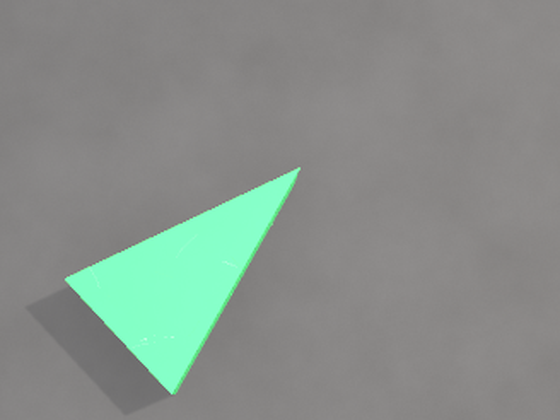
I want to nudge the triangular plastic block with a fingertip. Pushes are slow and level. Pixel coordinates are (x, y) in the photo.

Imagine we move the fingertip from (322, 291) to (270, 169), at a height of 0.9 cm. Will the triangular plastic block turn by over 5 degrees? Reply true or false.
true
